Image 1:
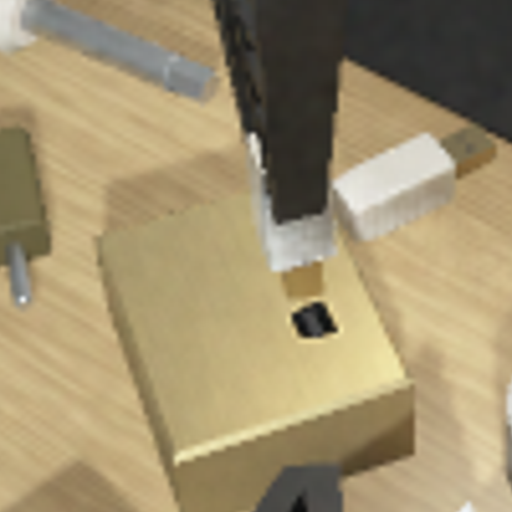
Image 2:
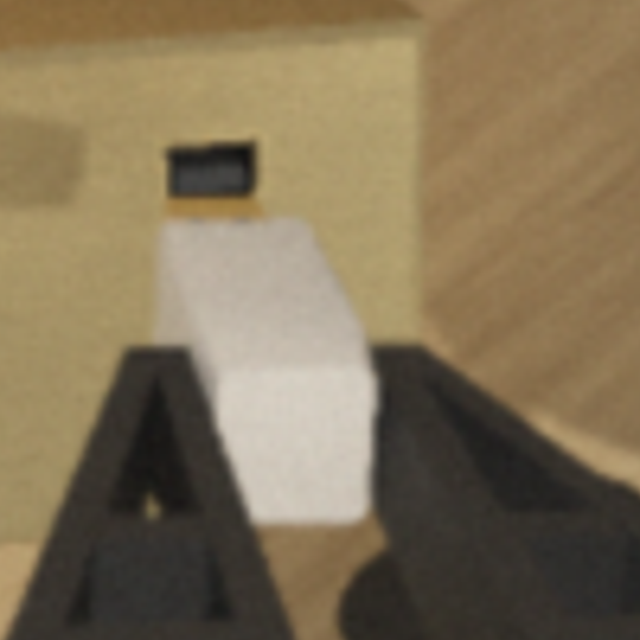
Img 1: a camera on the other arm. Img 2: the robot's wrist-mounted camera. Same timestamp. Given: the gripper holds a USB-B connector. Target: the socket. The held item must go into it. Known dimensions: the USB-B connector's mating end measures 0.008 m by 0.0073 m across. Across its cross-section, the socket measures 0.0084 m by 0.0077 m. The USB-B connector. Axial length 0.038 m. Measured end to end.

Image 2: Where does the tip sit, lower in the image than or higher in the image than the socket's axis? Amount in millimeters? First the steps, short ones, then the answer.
Tip at (208, 236), socket at (211, 182)
Gap along the axis ≈ 9.4 mm
Pushed straight in, it lands at (184, 197)
Its miss has a component of 13.4 px toward the bottom of the picture
Scale that way ≈ 10.56 px/mm
Offset = 13.4 / 10.56 = 1.3 mm
Answer: 1.3 mm lower
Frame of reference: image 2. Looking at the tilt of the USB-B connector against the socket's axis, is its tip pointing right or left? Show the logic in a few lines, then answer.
Tip at (208, 236)
30 mm back along its center line: (272, 395)
If it were straight, that would be at (302, 392)
The difference has a component of 30.0 px left
At about 13.79 px/mm, that's 30.0 / 13.79 = 2.2 mm
Its back end leans asin(2.2 / 30) = 4° that way, so its tip points right
Answer: Right
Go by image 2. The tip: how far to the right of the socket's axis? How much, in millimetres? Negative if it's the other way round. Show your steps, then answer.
Tip at (208, 236), socket at (211, 182)
Gap along the axis ≈ 9.4 mm
Pushed straight in, it lands at (184, 197)
Its miss has a component of 26.9 px left
Scale that way ≈ 11.03 px/mm
Offset = 26.9 / 11.03 = 2.4 mm
Answer: -2.4
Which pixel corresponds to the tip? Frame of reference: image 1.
(300, 284)
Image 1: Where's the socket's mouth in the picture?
(313, 321)
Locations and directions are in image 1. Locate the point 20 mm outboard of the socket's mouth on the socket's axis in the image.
(308, 259)
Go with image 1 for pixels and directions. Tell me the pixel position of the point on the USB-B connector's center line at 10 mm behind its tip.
(297, 250)
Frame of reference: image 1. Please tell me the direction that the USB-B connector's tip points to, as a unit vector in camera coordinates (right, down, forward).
[0.06, 0.69, 0.72]
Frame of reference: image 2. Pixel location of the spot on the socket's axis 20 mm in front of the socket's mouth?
(268, 269)
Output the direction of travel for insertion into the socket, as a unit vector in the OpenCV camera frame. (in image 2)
[-0.10, -0.26, 0.96]
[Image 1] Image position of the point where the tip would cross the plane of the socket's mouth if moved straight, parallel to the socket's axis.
(303, 313)
